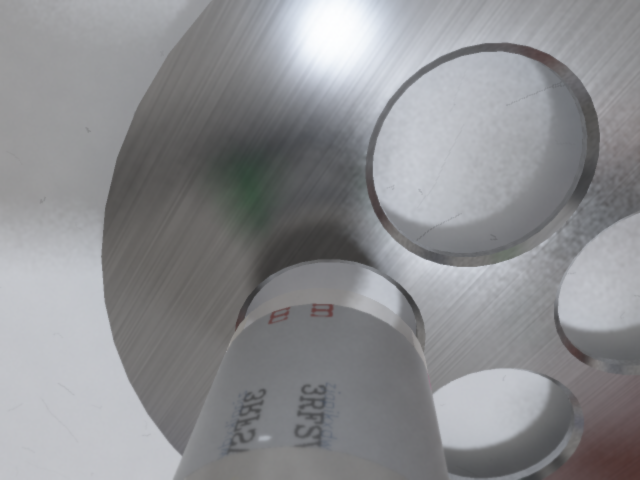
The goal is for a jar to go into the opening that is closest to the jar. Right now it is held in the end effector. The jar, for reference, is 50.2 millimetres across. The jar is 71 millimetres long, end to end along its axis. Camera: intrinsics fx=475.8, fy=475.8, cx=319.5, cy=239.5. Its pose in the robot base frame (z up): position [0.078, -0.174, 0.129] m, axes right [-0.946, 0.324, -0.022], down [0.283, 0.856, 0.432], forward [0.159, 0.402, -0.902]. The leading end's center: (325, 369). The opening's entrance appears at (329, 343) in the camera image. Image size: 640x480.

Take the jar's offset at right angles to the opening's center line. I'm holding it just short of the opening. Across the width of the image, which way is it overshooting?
To the left.
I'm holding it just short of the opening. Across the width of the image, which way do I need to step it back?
To the right.
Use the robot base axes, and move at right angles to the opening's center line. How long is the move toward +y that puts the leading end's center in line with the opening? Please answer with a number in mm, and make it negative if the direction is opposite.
7
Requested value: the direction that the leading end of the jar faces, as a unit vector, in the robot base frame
[-0.04, 0.04, -1.00]
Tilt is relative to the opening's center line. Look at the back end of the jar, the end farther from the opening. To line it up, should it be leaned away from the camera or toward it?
Away
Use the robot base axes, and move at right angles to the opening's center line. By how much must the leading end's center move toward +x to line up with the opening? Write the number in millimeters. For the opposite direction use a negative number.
1
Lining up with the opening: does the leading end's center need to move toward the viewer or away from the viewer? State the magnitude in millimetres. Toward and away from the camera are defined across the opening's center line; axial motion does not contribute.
7 mm away
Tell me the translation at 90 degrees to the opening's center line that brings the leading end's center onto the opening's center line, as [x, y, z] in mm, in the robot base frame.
[1.3, 6.9, 0.0]
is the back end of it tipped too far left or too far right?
left
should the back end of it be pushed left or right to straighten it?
right
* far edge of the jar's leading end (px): (324, 437)
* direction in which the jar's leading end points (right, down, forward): [0.08, -0.41, 0.91]
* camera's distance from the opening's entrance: 14.5 cm
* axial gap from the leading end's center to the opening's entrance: 20 mm
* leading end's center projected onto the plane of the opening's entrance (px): (326, 323)
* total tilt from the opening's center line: 4°
